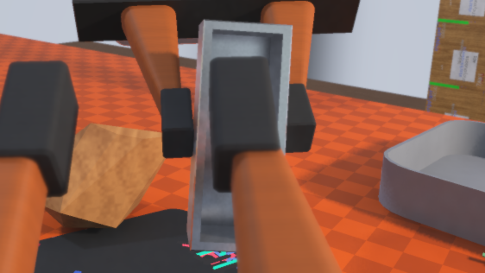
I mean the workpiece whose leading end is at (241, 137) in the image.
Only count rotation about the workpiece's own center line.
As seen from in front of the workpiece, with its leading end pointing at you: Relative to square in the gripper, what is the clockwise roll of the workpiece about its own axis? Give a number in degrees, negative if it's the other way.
6
